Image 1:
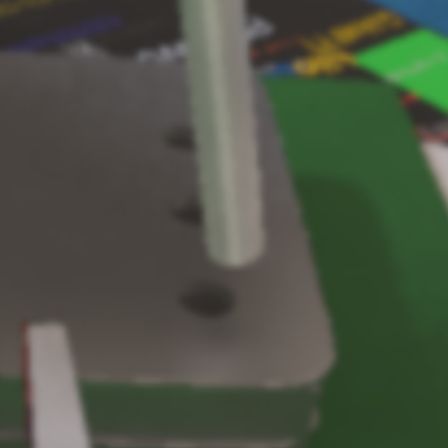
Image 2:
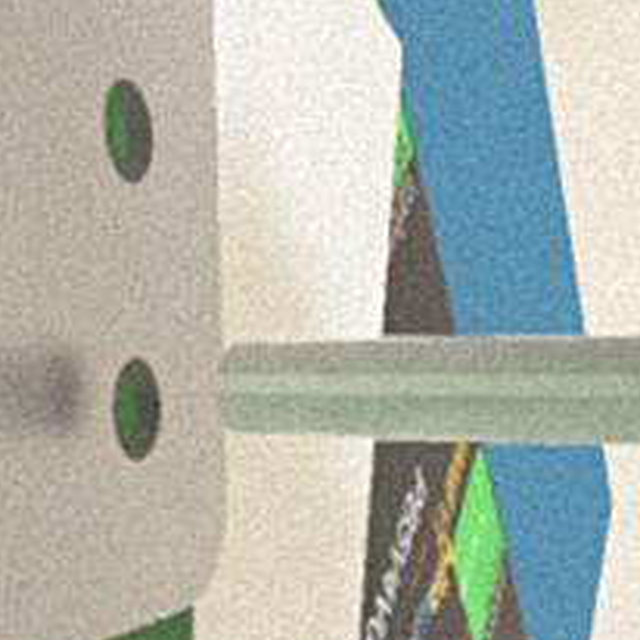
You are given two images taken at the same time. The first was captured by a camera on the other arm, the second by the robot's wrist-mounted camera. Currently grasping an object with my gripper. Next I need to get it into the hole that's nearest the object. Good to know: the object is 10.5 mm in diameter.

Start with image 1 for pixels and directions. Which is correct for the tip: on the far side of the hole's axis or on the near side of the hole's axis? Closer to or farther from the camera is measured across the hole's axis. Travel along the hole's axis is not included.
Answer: Far side
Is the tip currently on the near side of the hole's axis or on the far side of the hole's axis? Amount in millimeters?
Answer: Far side, 3 mm
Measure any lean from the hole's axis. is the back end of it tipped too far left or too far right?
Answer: left
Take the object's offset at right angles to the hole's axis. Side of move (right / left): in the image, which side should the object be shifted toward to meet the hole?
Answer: Left
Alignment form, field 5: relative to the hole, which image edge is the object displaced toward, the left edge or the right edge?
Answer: Right edge
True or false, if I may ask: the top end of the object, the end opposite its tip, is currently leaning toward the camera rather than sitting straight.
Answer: True
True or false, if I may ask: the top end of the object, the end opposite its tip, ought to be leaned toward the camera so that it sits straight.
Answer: False
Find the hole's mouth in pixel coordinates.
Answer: (207, 298)
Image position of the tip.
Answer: (235, 248)
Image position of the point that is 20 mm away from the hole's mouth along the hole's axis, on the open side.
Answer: (220, 213)
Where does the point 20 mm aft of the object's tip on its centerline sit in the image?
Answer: (228, 160)
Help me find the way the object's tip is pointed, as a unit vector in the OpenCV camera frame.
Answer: [0.17, 0.84, 0.52]
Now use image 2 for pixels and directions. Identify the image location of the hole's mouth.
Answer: (137, 409)
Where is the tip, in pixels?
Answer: (244, 387)
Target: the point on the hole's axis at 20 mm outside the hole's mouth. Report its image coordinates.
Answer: (309, 407)
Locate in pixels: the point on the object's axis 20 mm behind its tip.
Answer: (404, 388)
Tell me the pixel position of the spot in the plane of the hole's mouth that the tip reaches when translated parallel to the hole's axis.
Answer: (155, 389)
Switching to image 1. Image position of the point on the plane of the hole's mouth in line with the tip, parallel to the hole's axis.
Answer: (228, 292)
